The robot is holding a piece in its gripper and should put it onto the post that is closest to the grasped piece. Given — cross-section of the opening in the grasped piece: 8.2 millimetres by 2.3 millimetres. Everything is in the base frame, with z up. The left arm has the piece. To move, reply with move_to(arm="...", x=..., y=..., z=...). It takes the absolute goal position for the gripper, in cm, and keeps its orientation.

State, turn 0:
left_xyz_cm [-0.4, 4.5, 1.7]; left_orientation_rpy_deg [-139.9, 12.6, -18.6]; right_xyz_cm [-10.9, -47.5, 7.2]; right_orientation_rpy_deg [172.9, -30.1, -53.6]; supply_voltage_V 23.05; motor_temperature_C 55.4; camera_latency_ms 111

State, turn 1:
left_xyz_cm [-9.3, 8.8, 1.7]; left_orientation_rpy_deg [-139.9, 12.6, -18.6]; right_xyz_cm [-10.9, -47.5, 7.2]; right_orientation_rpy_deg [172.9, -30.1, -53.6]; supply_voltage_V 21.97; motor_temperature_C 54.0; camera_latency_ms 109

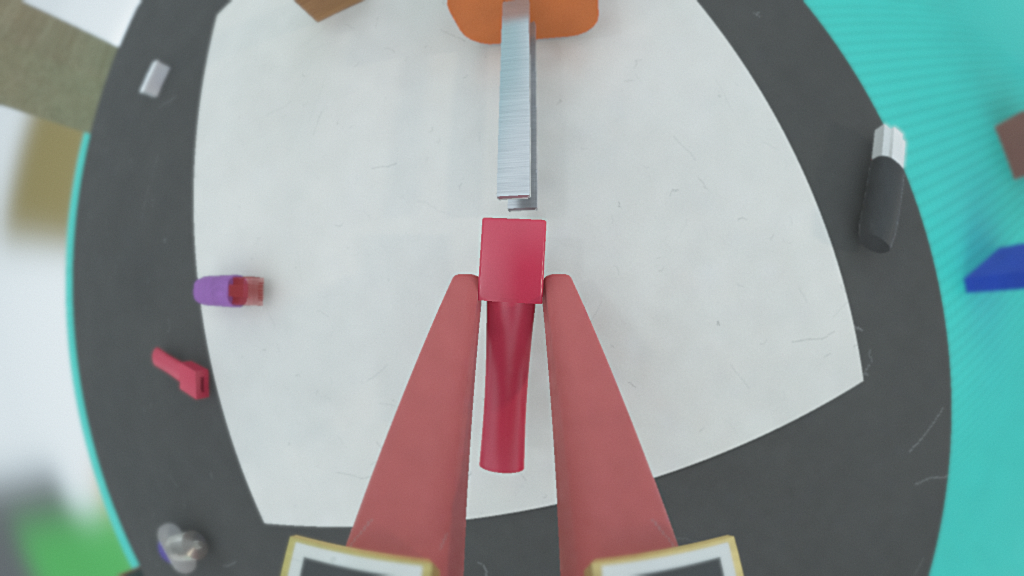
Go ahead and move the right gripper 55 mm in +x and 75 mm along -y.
move_to(arm="right", x=-5.4, y=-55.0, z=7.2)
